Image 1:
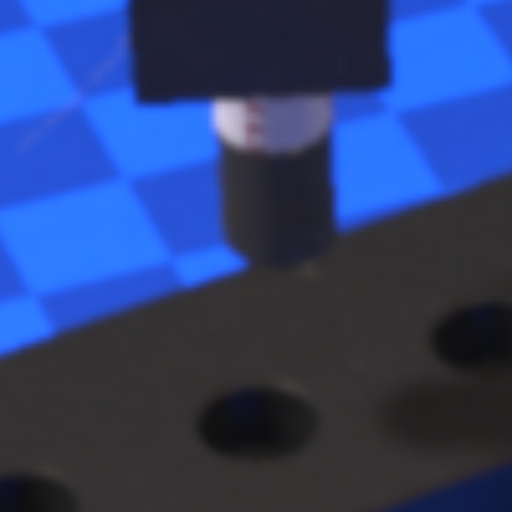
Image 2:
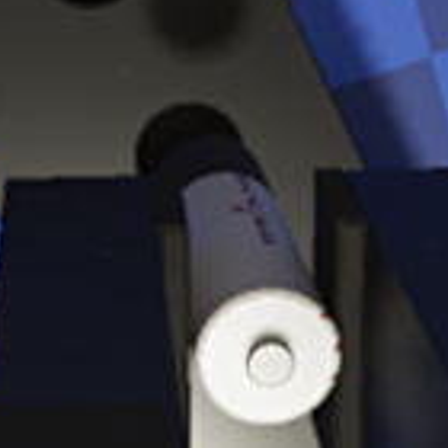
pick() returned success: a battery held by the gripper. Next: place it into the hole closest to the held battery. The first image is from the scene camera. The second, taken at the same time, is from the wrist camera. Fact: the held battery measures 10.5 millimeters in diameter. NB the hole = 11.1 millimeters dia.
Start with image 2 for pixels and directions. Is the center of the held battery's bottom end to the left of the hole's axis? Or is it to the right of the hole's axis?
right
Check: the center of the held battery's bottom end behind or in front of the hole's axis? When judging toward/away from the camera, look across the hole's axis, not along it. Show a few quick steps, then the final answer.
Image 2: tip at [209, 187], hole at [189, 156]
Image 1: tip at [280, 234], hole at [258, 420]
Let g be the gap along the axis, d the offset away from image 2's camera, and s the offset to the right in image 2
s ≈ 1.1 mm
In image 2 it looks 3.3 mm out along the axis: 0.28 g + 0.96 d - 0.01 s = 3.3
In image 1 it looks 16.4 mm out along the axis: 0.77 g - 0.16 d - 0.61 s = 16.4
Solving: g = 21.6 mm, d = -2.8 mm
=> in front
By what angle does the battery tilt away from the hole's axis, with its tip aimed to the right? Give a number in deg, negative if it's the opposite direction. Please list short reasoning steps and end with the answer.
Tip at [209, 187]
30 mm back along its center line: [246, 293]
If it were straight, that would be at [239, 294]
The difference has a component of 6.7 px to the right
At about 12.59 px/mm, that's 6.7 / 12.59 = 0.5 mm
Its tail end leans asin(0.5 / 30) = 1° that way, so its tip points to the left
=> -1
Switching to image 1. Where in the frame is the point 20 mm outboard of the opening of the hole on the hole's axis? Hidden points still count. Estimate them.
[248, 247]
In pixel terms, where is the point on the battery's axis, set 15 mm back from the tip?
[273, 101]
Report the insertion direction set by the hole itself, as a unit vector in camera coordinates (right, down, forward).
[0.03, 0.82, 0.57]
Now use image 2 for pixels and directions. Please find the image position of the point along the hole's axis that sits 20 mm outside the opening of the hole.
[204, 211]
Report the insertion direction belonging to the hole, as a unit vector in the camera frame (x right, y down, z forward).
[-0.08, -0.28, 0.96]
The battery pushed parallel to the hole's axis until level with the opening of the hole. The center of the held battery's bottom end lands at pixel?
[193, 129]
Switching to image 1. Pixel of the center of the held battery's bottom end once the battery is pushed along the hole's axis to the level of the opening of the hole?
[290, 421]
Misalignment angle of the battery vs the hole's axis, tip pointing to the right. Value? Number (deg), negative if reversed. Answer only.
0
